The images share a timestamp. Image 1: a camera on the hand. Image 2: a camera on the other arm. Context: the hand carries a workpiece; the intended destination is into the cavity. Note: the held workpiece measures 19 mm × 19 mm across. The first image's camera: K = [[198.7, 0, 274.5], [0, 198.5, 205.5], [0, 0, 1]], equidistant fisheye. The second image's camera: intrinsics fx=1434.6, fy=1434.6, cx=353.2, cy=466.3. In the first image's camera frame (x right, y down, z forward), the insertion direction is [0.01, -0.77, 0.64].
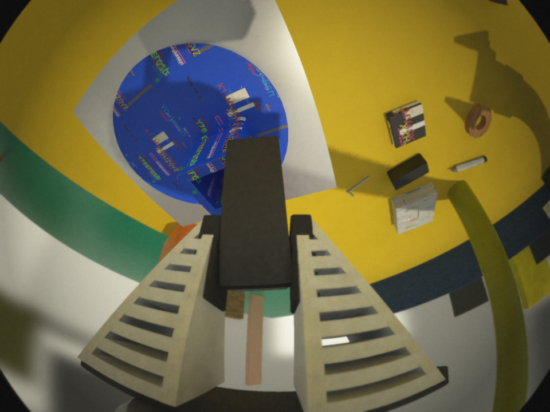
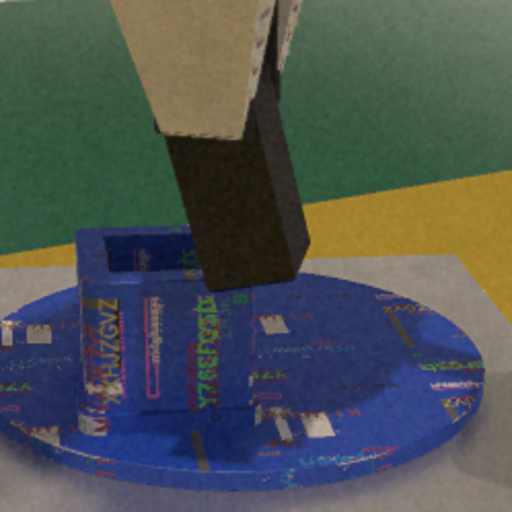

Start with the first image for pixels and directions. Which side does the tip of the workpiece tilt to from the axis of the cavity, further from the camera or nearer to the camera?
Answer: nearer
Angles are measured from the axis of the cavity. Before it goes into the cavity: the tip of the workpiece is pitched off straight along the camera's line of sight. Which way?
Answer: Toward the lens
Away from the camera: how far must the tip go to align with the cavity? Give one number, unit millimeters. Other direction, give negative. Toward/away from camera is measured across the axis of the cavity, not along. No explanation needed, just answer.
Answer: +32.6
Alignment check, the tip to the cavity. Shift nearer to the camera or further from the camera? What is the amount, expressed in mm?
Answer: further, 32.6 mm
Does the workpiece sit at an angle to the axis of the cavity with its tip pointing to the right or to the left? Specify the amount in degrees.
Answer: left, 8°
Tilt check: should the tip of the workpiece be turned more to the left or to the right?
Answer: right
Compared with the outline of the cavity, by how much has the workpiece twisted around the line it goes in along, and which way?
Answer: Clockwise, 20°.
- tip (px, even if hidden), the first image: (254, 152)
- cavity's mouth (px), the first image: (221, 190)
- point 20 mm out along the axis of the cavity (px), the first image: (214, 220)
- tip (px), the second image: (261, 270)
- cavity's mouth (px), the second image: (161, 251)
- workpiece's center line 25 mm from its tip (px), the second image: (231, 157)
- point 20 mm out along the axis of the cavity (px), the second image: (159, 165)
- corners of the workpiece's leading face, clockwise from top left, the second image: (231, 260), (306, 249), (293, 281), (214, 292)
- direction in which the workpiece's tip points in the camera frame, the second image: [0.21, 0.85, 0.48]
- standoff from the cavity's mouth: 5.5 mm
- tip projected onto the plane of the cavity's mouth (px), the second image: (261, 295)
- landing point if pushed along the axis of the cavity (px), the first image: (256, 145)
